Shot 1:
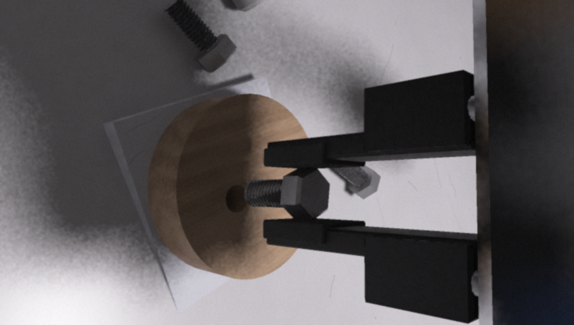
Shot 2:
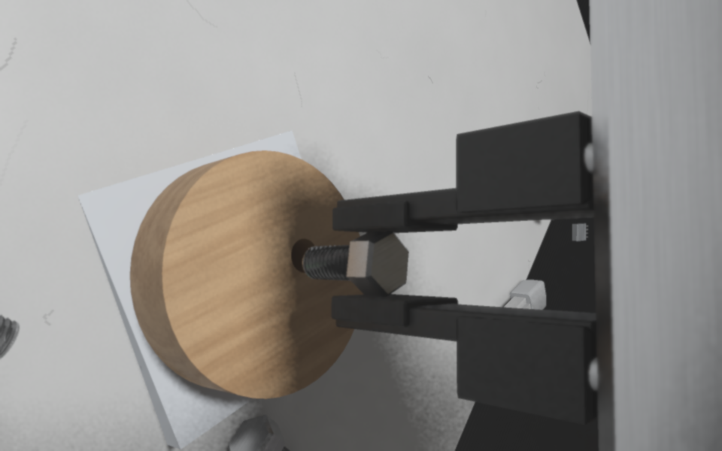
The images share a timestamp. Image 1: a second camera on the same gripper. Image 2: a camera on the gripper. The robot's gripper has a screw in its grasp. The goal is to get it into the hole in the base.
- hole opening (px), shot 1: (236, 198)
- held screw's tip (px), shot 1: (253, 193)
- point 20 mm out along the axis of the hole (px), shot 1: (273, 201)
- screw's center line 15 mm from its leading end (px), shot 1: (282, 193)
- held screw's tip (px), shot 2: (314, 262)
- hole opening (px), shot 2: (304, 255)
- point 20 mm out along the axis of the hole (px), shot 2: (349, 252)
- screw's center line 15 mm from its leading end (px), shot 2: (350, 262)
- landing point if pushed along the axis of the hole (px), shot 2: (299, 263)
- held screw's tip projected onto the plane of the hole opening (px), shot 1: (241, 192)
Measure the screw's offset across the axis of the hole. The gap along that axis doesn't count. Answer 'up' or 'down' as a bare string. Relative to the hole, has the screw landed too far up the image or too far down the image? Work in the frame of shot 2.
down
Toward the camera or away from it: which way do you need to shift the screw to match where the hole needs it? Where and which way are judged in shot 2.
Away
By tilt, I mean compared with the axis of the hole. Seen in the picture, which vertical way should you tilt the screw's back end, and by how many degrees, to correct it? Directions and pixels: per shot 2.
Up, 2°
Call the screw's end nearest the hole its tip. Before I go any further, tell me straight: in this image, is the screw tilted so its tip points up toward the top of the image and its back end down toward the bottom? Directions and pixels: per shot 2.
Yes
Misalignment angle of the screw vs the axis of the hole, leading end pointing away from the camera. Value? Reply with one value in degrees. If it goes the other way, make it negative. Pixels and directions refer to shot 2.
0
